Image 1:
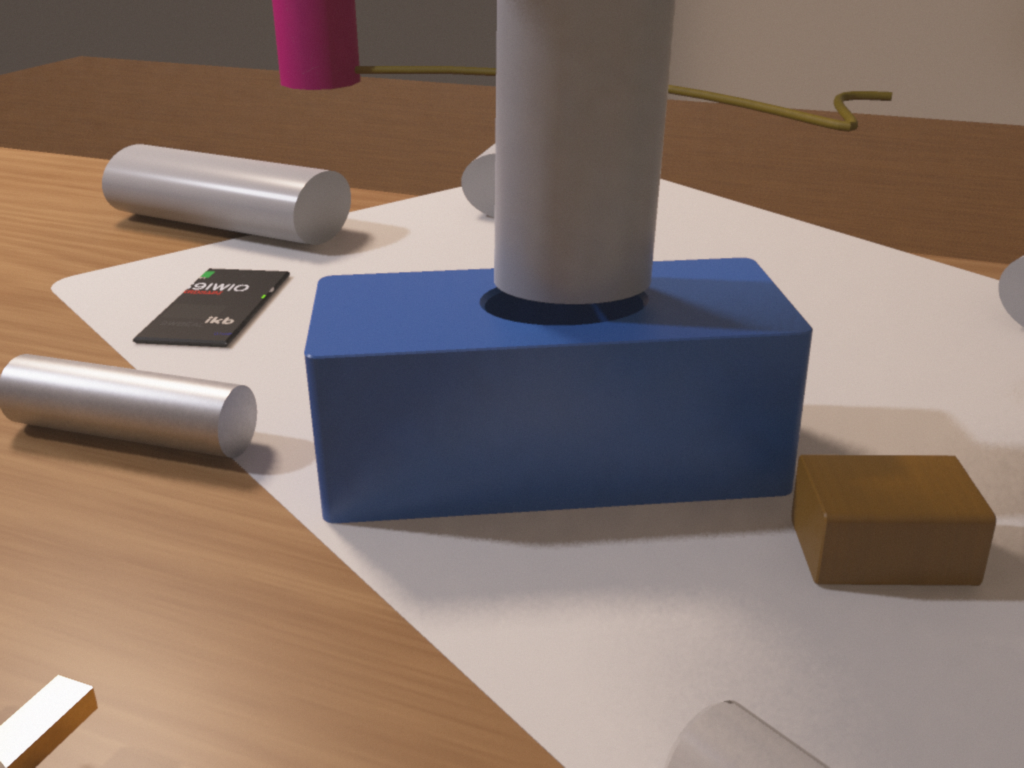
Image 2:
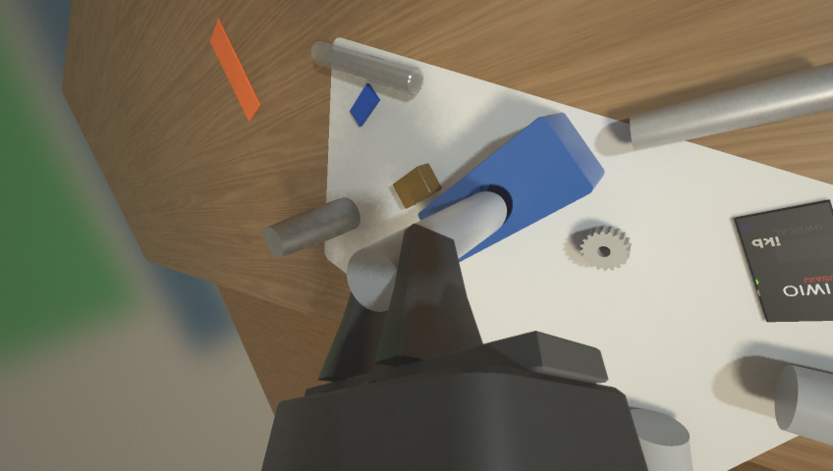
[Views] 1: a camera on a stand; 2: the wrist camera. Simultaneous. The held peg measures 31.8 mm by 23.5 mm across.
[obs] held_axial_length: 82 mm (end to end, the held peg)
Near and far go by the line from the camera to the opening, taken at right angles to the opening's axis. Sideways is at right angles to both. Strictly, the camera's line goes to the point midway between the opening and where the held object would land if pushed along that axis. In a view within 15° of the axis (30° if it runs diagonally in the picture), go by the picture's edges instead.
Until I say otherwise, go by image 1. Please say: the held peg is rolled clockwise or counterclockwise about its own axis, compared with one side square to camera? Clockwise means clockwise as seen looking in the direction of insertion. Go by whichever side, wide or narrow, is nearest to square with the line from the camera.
counterclockwise
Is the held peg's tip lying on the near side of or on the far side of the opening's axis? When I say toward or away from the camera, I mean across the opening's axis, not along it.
far side
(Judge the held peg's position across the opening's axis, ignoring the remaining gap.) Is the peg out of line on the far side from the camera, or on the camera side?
On the far side from the camera, 2.1 mm.
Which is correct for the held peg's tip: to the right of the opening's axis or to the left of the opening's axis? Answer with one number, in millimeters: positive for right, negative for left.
1.6
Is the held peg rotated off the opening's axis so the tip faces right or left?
left
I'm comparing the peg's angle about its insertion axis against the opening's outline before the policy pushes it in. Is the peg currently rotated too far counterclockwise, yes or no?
Yes.
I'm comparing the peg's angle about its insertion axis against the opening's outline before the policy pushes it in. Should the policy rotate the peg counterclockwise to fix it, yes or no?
No.
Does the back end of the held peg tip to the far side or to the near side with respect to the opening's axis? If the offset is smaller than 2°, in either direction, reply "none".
none
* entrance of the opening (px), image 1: (564, 299)
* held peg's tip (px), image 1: (572, 279)
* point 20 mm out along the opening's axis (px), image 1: (565, 202)
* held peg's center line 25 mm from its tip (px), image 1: (578, 157)
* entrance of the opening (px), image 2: (484, 208)
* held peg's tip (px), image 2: (481, 214)
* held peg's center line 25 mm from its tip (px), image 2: (457, 229)
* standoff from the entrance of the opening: 3.4 mm
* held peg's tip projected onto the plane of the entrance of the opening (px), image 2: (484, 213)
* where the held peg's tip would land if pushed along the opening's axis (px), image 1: (572, 295)
